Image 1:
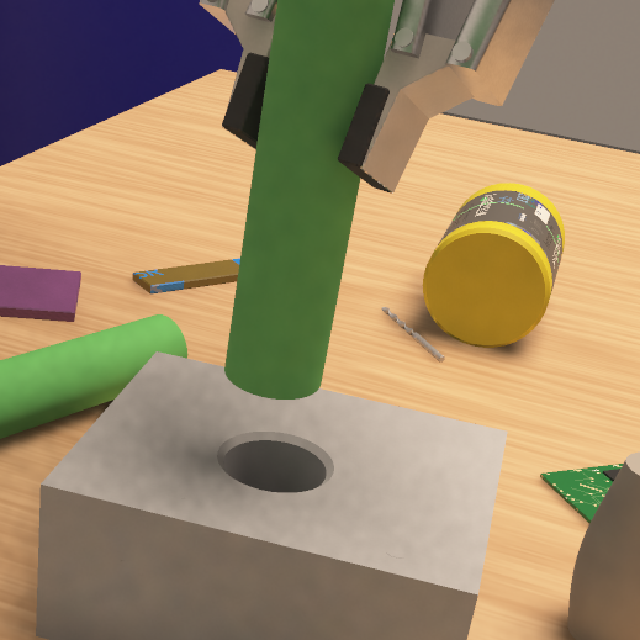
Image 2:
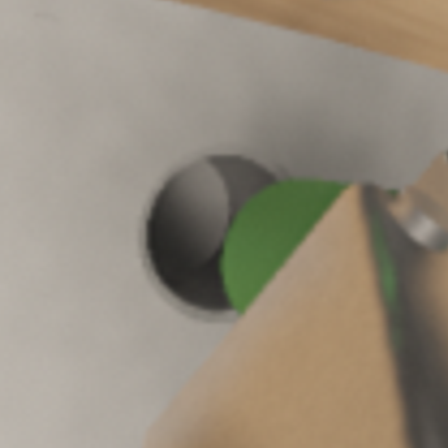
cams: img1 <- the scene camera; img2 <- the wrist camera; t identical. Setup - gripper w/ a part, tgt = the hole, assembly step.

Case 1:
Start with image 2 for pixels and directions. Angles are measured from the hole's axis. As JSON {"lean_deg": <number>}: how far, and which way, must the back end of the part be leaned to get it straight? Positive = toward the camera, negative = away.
{"lean_deg": -2}
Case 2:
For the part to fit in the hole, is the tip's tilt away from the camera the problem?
Yes
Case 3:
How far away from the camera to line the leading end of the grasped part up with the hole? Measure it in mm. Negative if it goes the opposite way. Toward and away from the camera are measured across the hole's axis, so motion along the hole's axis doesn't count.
-4
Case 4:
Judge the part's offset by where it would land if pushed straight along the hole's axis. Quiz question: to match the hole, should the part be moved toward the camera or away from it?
Toward it
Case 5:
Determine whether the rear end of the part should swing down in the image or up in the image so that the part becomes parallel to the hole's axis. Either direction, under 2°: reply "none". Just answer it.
none
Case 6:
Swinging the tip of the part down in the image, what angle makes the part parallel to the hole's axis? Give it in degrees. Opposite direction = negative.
0
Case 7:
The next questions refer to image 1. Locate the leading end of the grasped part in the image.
(272, 375)
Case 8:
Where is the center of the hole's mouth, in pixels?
(275, 460)
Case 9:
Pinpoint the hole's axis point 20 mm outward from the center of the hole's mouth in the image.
(284, 400)
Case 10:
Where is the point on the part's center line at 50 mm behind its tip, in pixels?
(301, 207)
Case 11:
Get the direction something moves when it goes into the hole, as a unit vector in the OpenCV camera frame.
[-0.12, 0.87, 0.47]
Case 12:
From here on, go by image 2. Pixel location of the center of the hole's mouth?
(226, 235)
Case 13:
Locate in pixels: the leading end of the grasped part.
(301, 261)
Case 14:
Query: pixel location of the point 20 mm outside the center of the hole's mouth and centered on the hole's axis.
(263, 249)
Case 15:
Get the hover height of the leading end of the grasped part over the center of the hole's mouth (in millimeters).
27 mm
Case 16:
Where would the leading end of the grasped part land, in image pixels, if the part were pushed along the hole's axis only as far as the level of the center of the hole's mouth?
(247, 240)
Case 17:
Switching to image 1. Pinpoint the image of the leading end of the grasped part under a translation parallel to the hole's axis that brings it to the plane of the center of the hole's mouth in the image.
(261, 456)
